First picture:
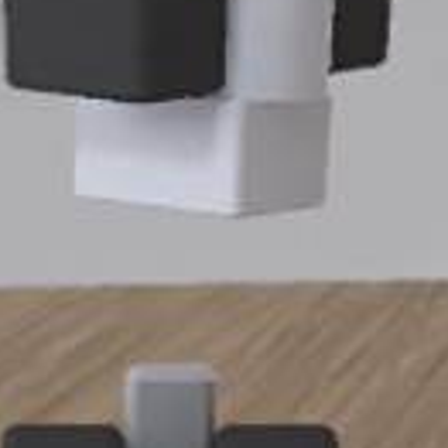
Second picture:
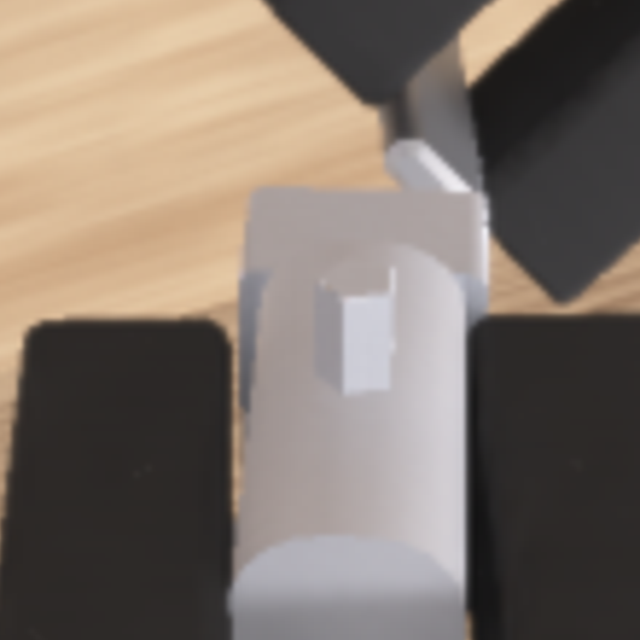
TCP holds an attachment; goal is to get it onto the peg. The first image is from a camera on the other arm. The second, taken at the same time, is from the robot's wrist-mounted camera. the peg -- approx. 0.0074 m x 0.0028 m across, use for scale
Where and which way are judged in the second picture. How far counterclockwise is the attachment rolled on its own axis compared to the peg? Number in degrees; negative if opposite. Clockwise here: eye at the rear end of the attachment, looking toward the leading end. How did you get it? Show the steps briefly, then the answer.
Across its leading end, its midline runs from [250, 322] to [480, 328]
Matched to the peg, that would run from [279, 387] to [454, 261]
So it's rolled about 42° clockwise
So: -42
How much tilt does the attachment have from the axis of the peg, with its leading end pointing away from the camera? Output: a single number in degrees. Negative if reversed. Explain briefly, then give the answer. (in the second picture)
Leading end at [365, 325]
20 mm back along its center line: [353, 557]
If it were straight, that would be at [382, 545]
The difference has a component of 10.0 px away from the camera
At about 17.57 px/mm, that's 10.0 / 17.57 = 0.6 mm
Its rear end leans asin(0.6 / 20) = 2° that way, so its leading end points towards the camera
So: -2
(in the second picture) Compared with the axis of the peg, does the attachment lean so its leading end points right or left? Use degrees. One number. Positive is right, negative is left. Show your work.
Leading end at [365, 325]
20 mm back along its center line: [353, 557]
If it were straight, that would be at [382, 545]
The difference has a component of 30.1 px left
At about 21.53 px/mm, that's 30.1 / 21.53 = 1.4 mm
Its rear end leans asin(1.4 / 20) = 4° that way, so its leading end points right
So: 4
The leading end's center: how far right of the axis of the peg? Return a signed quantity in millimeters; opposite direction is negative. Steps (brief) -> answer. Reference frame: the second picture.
Leading end at [365, 325], peg at [436, 194]
Gap along the axis ≈ 12.4 mm
Pushed straight on, it lands at [356, 212]
Its miss has a component of 81.6 px left
Scale that way ≈ 17.91 px/mm
Offset = 81.6 / 17.91 = 4.6 mm
So: -4.6
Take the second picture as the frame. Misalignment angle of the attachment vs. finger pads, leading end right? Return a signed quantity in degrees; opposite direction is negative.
4
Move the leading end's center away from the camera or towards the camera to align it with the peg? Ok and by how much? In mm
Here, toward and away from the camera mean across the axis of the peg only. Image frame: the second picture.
towards, 0.6 mm
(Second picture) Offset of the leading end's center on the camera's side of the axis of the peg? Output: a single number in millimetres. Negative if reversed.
-0.6
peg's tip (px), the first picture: [170, 367]
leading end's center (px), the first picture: [199, 201]
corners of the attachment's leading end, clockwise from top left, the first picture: [70, 197], [167, 186], [329, 206], [235, 219]
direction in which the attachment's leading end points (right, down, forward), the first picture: [-0.02, 0.94, 0.33]
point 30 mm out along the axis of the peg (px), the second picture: [475, 495]
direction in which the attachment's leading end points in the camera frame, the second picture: [0.06, -0.61, 0.79]
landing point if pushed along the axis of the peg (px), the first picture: [195, 352]
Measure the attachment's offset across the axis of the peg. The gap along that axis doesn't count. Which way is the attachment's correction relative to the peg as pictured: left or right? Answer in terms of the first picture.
Left
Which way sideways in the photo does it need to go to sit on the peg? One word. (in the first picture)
left
